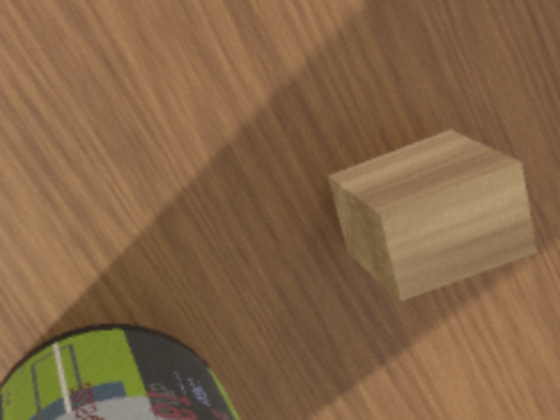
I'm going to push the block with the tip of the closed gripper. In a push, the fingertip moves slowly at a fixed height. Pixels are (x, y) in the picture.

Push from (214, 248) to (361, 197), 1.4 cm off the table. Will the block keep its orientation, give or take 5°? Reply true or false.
false
